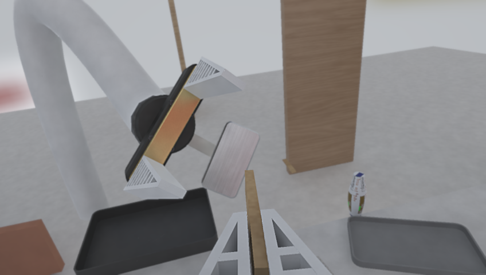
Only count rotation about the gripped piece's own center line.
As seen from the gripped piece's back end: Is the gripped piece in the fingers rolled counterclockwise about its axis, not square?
No
